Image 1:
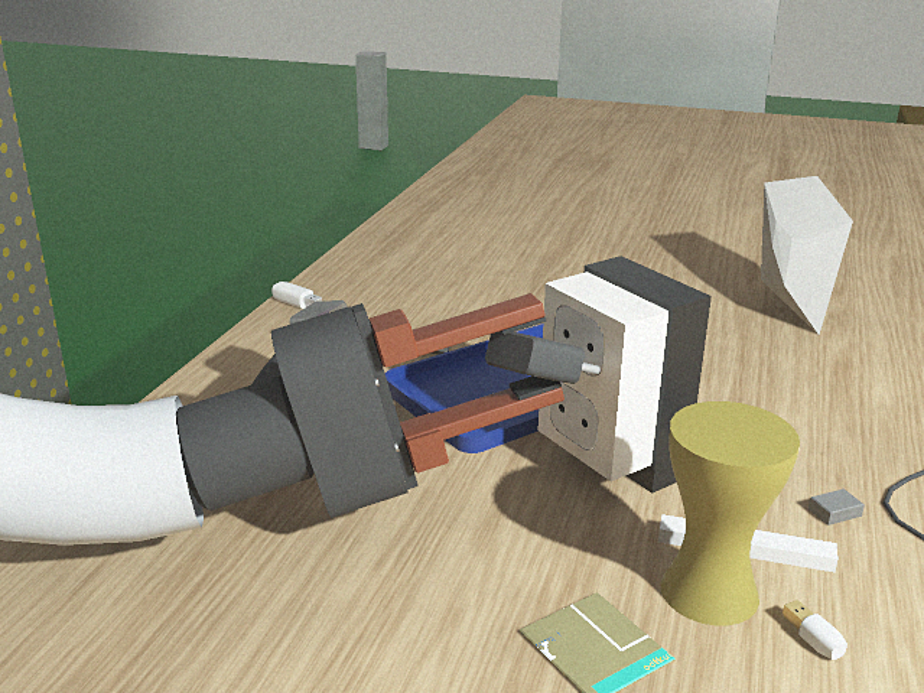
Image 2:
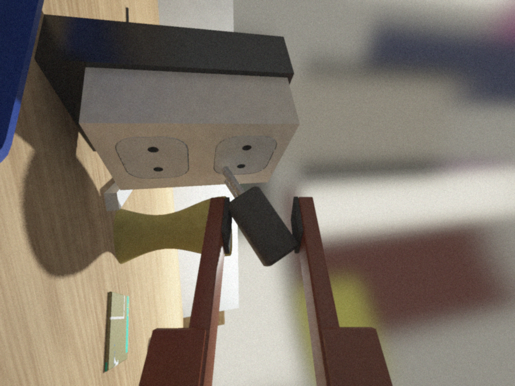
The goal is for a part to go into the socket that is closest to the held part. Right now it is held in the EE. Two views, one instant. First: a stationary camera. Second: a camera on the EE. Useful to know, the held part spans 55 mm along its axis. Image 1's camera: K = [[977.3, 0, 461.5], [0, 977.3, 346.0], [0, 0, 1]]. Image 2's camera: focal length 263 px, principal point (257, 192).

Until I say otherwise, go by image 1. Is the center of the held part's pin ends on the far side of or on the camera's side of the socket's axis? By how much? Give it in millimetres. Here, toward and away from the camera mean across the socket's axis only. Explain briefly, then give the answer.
Image 1: tip at (583, 366), socket at (578, 340)
Image 2: tip at (225, 174), socket at (243, 157)
Let g be the gap along the axis, d the offset away from image 1's camera, and s the offset downward in image 1
s ≈ 13.7 mm
In image 1 it looks 1.5 mm out along the axis: 0.8 g + 0.6 d - 0.01 s = 1.5
In image 2 it looks 7.7 mm out along the axis: 0.86 g - 0.47 d + 0.17 s = 7.7
Solving: g = 4.5 mm, d = -3.2 mm
=> camera's side, 3.2 mm

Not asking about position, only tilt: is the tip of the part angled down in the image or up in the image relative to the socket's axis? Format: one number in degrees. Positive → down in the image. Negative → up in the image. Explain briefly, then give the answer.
Tip at (583, 366)
50 mm back along its center line: (515, 351)
If it were straight, that would be at (505, 392)
The difference has a component of 35.5 px up in the image
At about 2.07 px/mm, that's 35.5 / 2.07 = 17.1 mm
Its rear end leans asin(17.1 / 50) = 20° that way, so its tip points down in the image
=> 20

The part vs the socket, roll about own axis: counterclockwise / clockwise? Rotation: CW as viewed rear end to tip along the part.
counterclockwise

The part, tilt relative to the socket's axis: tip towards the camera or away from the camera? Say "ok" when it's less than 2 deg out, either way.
away

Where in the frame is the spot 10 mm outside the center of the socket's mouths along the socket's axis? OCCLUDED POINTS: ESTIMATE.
(563, 345)

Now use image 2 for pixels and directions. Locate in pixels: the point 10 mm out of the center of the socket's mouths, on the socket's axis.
(246, 173)

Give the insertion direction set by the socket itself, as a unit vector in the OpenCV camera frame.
[-0.16, -0.91, 0.38]

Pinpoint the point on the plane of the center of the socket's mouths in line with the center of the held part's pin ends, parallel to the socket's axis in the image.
(224, 167)

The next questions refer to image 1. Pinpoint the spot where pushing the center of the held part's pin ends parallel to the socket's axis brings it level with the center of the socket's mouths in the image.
(590, 364)

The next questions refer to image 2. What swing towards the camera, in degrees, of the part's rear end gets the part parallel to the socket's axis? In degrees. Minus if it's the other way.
7

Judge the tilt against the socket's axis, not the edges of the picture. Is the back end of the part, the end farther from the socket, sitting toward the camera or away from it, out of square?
Away from it

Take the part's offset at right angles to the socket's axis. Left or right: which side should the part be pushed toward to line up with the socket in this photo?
right

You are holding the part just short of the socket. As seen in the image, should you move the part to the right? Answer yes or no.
Yes
